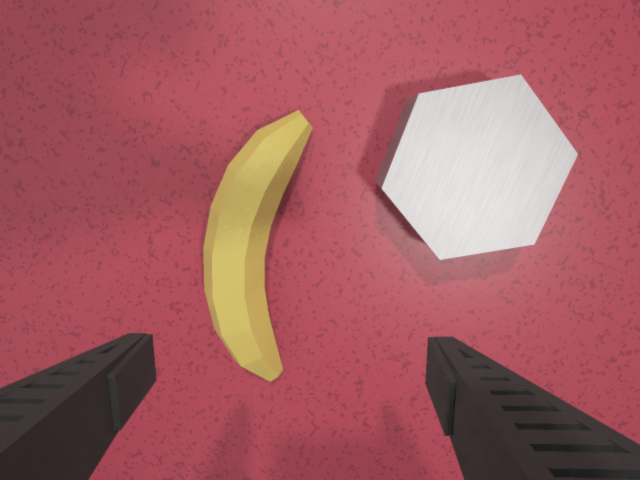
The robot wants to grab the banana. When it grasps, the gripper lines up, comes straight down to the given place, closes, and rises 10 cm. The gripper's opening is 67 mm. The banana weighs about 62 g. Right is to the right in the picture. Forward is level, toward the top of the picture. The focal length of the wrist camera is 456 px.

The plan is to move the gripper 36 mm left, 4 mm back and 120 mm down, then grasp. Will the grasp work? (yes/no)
yes

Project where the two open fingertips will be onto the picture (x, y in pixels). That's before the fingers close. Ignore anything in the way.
(175, 253) and (306, 254)

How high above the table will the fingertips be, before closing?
7 mm
